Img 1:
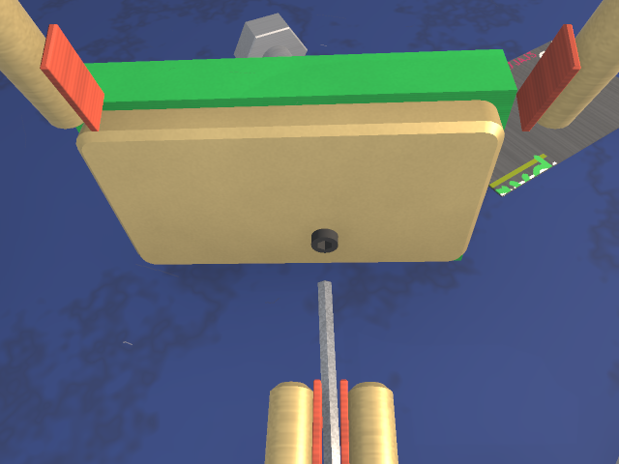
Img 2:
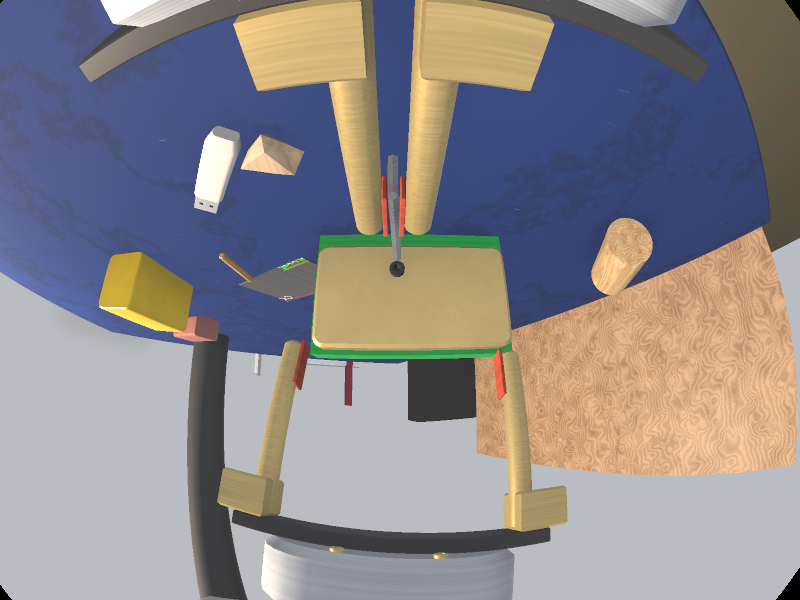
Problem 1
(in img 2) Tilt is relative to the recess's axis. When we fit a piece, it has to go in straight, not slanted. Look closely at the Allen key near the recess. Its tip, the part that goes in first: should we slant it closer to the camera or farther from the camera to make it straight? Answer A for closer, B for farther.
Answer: B
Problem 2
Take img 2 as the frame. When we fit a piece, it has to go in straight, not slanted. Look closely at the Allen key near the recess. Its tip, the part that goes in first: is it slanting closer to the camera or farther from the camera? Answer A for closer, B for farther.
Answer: A
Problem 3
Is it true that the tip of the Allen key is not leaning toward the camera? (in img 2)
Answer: No
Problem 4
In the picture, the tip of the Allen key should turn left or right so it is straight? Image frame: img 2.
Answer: left
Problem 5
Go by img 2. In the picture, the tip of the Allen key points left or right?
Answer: right
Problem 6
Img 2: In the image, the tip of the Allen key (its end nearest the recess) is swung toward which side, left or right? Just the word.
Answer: right
